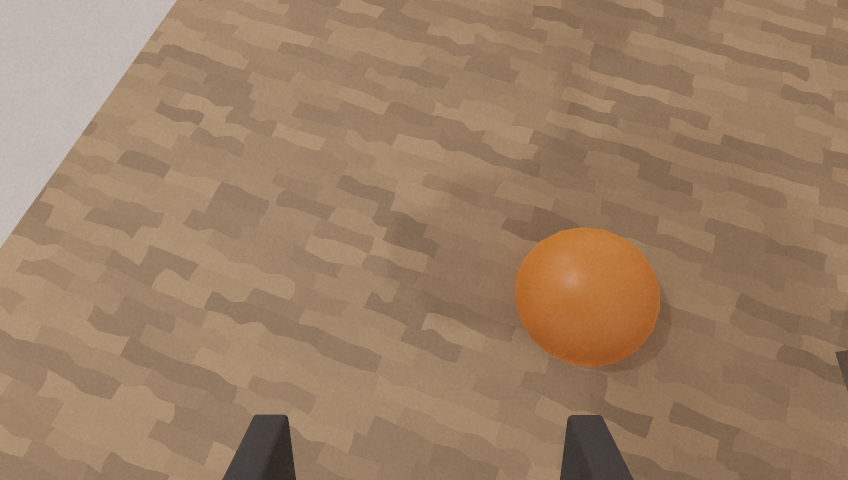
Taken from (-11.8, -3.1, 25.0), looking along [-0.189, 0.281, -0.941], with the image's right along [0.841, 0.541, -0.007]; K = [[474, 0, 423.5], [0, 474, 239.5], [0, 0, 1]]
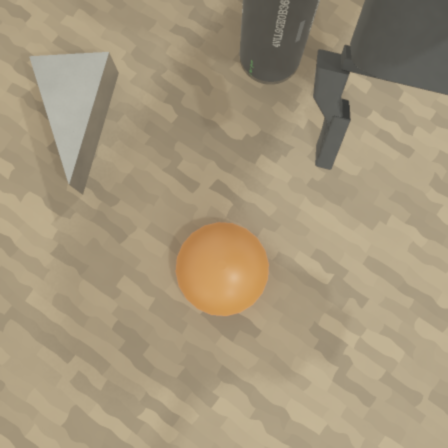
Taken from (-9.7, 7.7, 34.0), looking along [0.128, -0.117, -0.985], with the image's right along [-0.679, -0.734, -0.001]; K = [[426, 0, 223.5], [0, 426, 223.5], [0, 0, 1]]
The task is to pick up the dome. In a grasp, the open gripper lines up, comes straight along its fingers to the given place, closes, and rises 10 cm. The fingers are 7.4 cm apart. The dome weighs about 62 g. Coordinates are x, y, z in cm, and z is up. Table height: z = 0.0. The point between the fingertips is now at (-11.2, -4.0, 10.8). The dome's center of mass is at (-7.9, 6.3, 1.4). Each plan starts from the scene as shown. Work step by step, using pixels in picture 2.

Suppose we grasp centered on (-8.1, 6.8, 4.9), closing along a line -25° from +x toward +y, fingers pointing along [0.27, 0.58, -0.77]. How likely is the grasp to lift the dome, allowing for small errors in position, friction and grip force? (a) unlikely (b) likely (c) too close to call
Open fingertips: (201, 220) and (234, 324)
Their height above the table: 4.9 cm
Way in: clear.
Between the pads: nothing. They close 0.6 cm short of it.
Answer: a

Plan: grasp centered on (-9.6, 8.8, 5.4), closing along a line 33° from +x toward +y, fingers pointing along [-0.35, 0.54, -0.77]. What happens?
Open fingertips: (157, 294) and (265, 323)
Their height above the table: 5.4 cm
Way in: clear.
Between the pads: nothing. They close 1.7 cm to the side of it.
Answer: The fingers miss it, and close on air.
